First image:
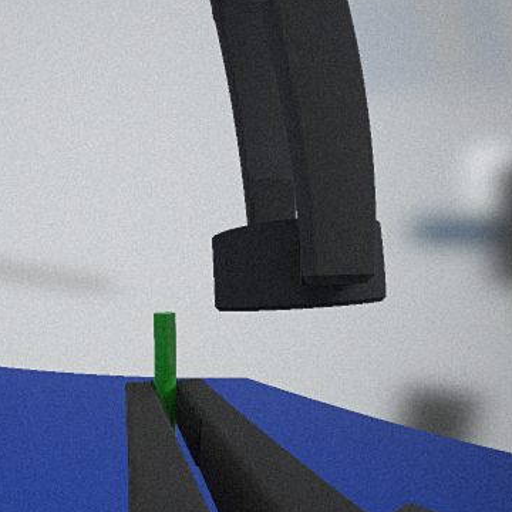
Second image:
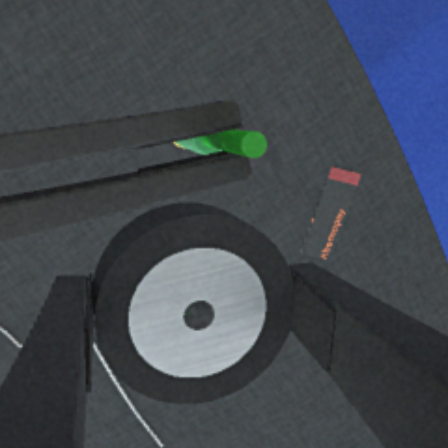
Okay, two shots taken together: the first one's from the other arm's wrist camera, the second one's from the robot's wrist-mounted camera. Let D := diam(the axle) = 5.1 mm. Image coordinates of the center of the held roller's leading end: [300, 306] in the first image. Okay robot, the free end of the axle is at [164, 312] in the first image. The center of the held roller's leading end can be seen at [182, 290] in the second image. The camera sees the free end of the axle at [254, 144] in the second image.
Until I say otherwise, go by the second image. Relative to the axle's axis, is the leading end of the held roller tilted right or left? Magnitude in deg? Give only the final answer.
Left, 3°
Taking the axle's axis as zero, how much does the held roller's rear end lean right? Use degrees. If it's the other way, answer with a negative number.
3
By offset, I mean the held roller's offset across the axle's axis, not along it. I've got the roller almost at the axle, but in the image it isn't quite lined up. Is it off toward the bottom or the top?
bottom
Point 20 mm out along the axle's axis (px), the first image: [161, 225]
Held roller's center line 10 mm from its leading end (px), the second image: [193, 307]
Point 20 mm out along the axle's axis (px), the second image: [289, 150]
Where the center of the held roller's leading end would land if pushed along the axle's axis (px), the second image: [181, 288]
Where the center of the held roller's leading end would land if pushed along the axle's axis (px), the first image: [300, 311]
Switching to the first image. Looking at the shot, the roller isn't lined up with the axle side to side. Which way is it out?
Right
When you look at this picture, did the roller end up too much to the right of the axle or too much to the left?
right
